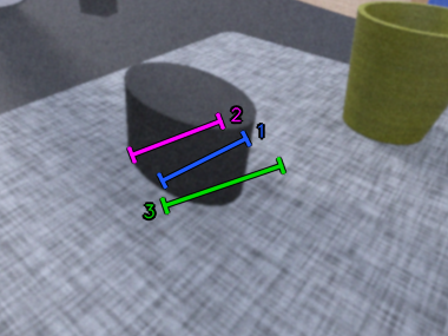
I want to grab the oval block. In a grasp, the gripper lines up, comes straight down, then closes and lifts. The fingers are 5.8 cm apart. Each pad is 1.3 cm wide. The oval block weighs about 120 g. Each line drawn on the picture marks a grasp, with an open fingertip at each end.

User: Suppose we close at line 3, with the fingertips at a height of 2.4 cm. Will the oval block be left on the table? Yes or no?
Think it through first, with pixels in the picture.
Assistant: Open fingertips: [164, 205] and [281, 165]
Way in: clear.
Between the pads: nothing. They close 0.3 cm to the side of it.
Answer: Yes
